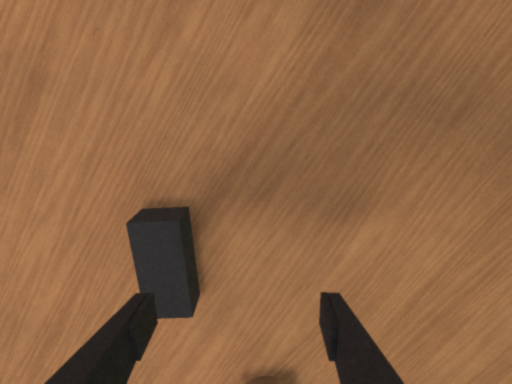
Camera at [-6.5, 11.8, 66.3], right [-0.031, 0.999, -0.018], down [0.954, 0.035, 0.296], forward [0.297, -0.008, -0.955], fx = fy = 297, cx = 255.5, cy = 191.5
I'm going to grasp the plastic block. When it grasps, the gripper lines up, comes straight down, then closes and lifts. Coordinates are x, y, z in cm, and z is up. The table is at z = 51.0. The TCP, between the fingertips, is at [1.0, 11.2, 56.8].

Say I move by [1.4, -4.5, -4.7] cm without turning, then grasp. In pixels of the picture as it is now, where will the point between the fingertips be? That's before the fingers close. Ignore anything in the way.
[160, 268]

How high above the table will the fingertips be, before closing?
1.1 cm

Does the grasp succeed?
Yes

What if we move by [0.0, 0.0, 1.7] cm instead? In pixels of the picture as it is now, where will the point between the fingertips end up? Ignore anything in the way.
[233, 341]

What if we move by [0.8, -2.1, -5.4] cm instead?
[206, 254]

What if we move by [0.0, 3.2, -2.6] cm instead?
[310, 272]
